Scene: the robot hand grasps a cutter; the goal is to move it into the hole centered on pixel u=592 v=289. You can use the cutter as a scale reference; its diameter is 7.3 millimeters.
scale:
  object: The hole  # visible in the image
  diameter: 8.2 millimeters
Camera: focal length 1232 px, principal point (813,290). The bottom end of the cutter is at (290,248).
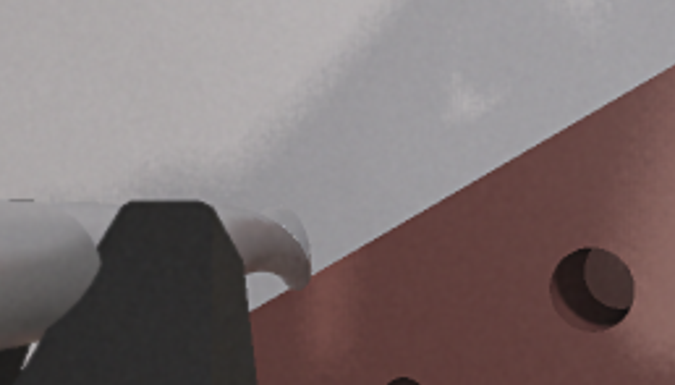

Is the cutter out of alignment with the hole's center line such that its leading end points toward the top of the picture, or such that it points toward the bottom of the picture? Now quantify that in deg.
1° down
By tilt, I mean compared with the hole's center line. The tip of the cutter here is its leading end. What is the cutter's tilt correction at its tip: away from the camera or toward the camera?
The tip needs 6° toward the camera.
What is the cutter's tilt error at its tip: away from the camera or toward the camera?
The tip is off by 6° away from the camera.
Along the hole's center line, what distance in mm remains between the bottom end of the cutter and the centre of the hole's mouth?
Hard to tell when looking along the axis: about 2 to 15 mm. A side view would help.
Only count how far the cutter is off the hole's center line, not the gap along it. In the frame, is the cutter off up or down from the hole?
up
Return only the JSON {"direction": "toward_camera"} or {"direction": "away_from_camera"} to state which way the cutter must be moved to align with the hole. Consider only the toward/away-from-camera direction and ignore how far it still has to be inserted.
{"direction": "toward_camera"}
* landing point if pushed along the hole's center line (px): (341,239)
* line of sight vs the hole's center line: 11°
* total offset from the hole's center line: 24.2 mm
